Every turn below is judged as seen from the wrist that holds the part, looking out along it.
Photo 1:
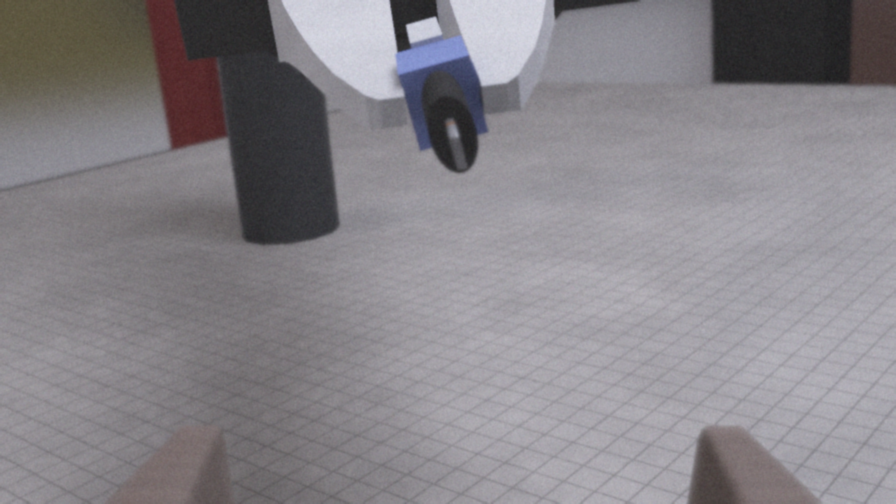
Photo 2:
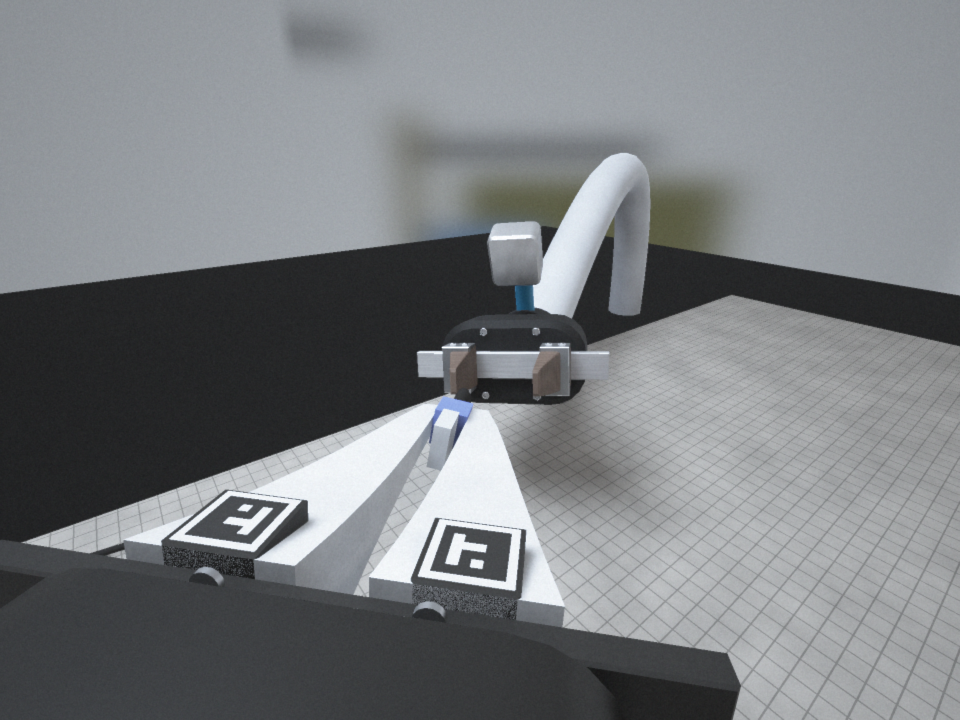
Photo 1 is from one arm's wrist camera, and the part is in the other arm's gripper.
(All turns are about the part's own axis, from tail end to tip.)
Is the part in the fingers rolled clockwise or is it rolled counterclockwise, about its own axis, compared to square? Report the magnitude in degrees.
8.1° clockwise
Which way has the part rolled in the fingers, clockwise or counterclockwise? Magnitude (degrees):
8.1° clockwise
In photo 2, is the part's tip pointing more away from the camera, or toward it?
away
